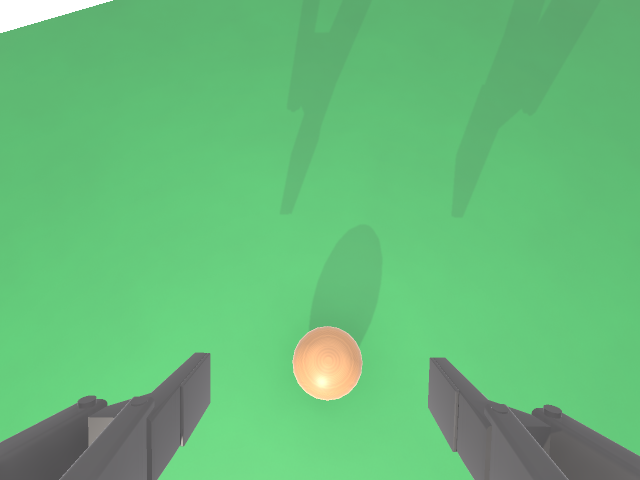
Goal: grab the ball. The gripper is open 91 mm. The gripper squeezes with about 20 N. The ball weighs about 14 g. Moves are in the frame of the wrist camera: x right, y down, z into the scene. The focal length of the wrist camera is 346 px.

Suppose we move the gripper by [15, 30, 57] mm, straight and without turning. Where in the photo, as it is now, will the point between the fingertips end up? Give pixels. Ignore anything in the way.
[344, 390]

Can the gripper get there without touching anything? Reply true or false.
false

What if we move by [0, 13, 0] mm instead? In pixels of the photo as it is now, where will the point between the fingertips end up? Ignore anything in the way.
[320, 409]

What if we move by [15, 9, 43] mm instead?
[347, 365]
